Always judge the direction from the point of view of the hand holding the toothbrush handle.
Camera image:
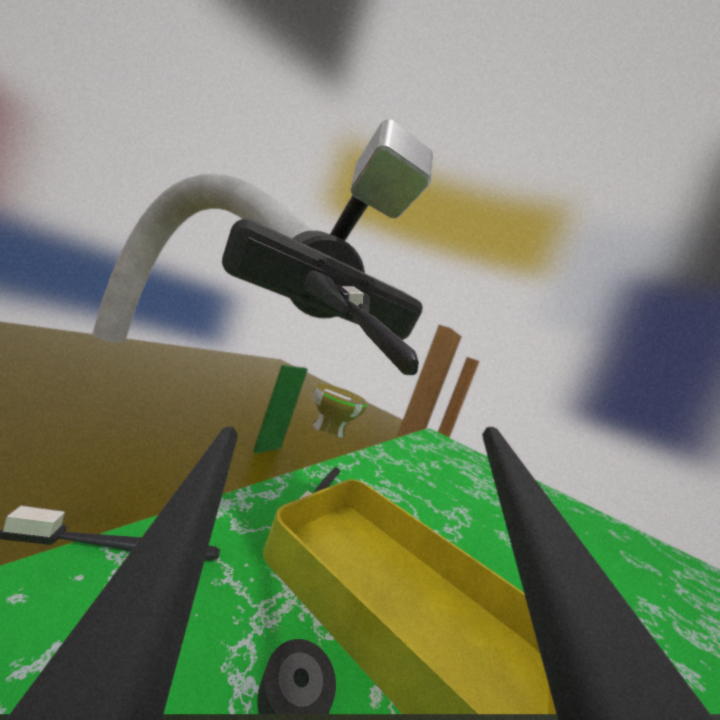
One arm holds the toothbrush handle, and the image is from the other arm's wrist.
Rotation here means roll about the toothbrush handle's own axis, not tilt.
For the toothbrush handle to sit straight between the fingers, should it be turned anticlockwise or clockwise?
Anticlockwise
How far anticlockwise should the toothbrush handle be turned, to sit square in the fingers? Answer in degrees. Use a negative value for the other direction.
24
